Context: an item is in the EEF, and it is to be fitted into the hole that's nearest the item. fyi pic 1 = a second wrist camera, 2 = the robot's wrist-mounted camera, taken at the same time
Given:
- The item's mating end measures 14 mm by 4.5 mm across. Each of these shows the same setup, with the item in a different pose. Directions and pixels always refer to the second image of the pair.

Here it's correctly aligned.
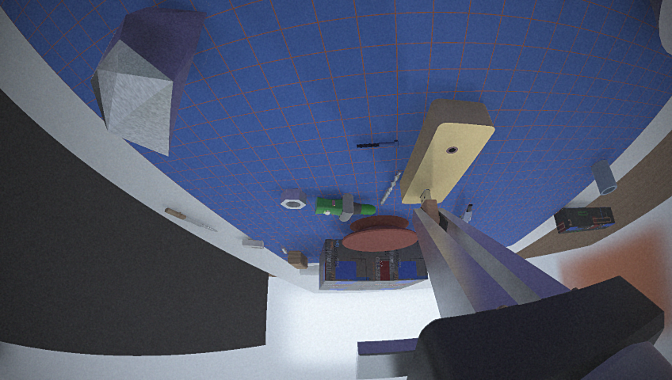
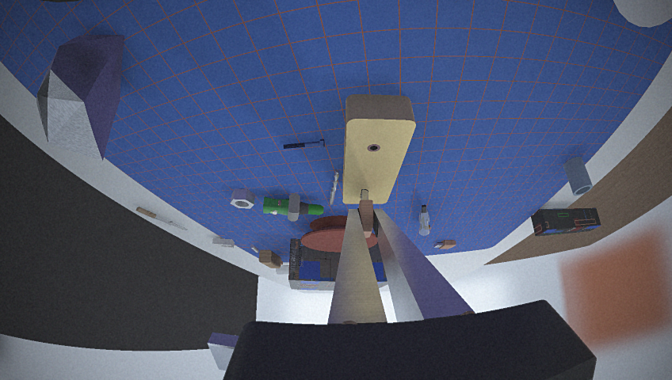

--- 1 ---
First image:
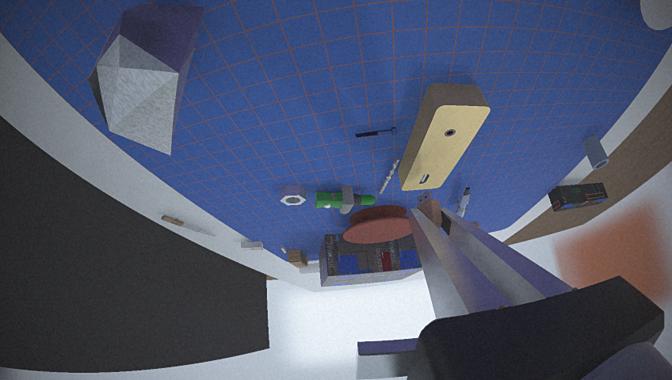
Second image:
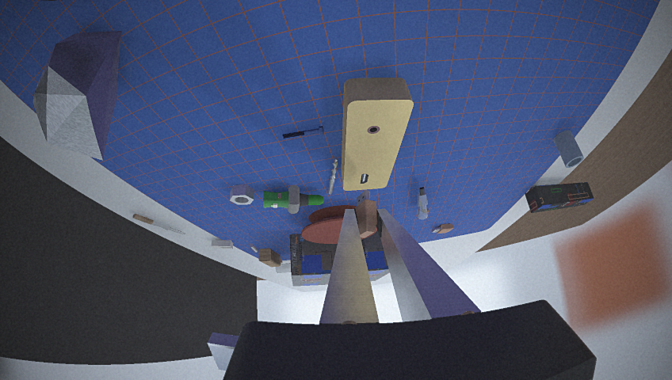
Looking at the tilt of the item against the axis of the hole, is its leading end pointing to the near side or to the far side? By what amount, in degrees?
far side, 1°

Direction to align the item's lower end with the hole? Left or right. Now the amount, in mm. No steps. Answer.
right, 2 mm

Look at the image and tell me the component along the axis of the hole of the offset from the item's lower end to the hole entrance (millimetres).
11 mm
